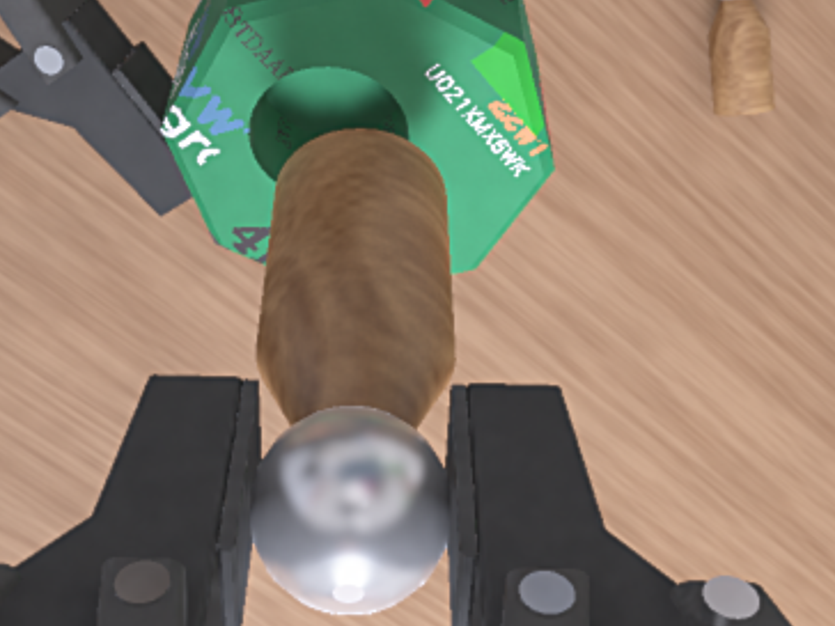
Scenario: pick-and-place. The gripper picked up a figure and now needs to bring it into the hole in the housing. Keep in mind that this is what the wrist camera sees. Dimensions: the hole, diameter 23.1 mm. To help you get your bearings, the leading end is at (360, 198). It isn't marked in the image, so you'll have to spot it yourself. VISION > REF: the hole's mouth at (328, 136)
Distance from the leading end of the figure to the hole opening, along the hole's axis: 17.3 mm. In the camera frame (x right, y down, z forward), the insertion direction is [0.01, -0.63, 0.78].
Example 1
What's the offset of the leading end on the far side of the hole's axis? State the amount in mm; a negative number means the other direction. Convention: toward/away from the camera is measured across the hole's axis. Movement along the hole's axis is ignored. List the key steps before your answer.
Leading end at (360, 198), hole at (328, 136)
Gap along the axis ≈ 17.3 mm
Pushed straight in, it lands at (363, 126)
Its miss has a component of 12.5 px to the near side
Scale that way ≈ 5.82 px/mm
Offset = 12.5 / 5.82 = 2.1 mm
Answer: -2.1
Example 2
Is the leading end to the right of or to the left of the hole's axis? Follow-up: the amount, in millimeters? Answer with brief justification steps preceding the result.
Leading end at (360, 198), hole at (328, 136)
Gap along the axis ≈ 17.3 mm
Pushed straight in, it lands at (363, 126)
Its miss has a component of 34.5 px right
Scale that way ≈ 6.98 px/mm
Offset = 34.5 / 6.98 = 4.9 mm
Answer: 4.9 mm right
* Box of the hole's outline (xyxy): [248, 67, 409, 200]
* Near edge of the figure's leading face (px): (365, 130)
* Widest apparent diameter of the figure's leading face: 164 px
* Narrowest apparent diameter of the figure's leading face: 132 px
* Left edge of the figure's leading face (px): (278, 193)
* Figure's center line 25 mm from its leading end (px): (356, 325)
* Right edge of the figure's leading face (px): (442, 203)
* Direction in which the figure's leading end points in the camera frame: [0.01, -0.62, 0.78]
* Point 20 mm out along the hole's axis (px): (321, 221)
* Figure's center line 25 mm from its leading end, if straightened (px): (355, 326)
